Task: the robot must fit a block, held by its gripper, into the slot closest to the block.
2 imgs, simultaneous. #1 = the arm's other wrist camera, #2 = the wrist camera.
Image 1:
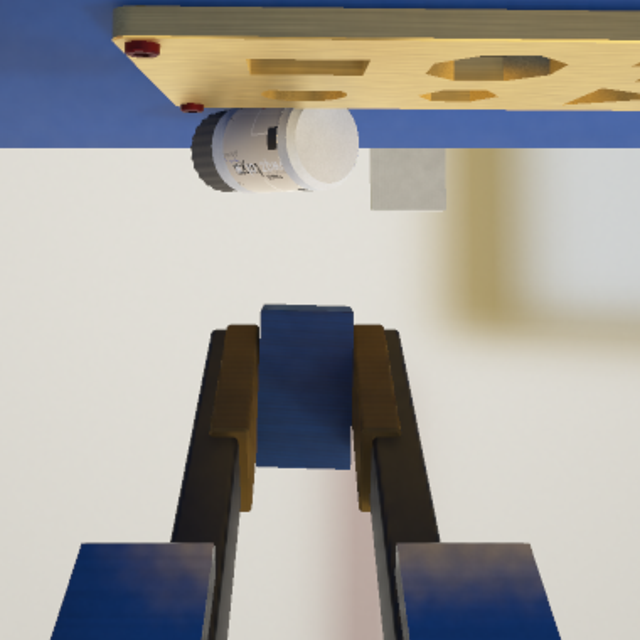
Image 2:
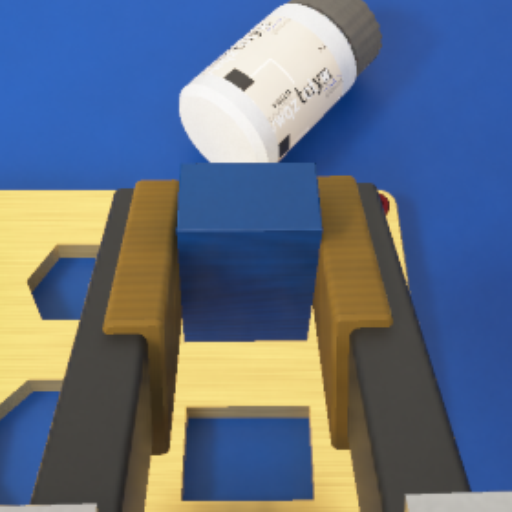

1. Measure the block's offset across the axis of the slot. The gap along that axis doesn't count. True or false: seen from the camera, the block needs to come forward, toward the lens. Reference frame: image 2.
True

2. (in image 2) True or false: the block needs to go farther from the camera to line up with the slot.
False
